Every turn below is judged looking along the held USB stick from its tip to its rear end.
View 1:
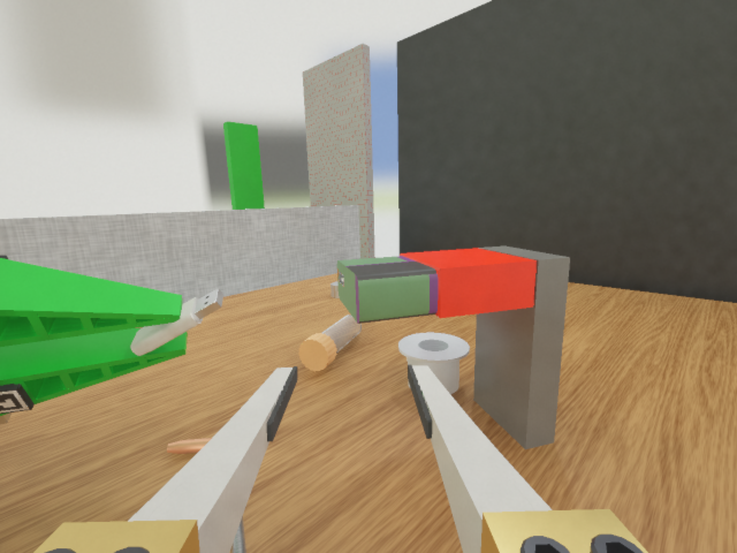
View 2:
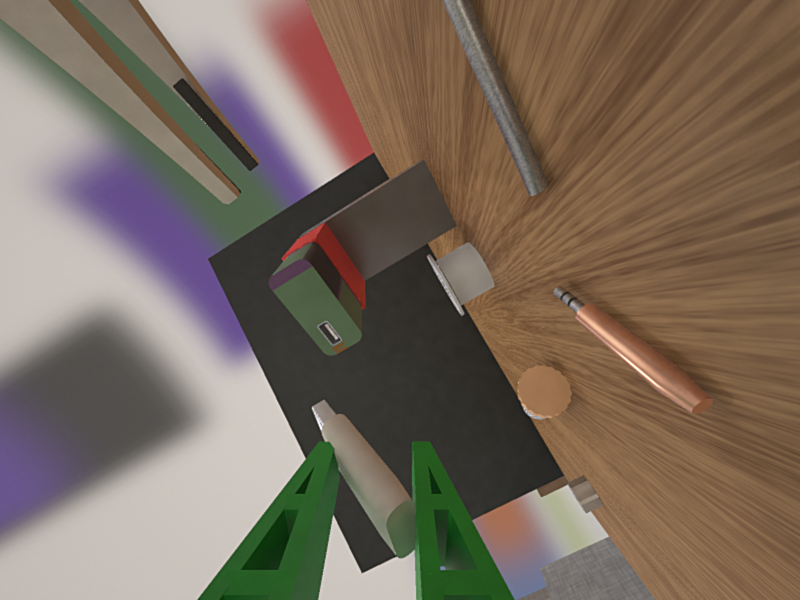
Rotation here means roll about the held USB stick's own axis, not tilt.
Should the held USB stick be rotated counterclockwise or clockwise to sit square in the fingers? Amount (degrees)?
14 degrees counterclockwise
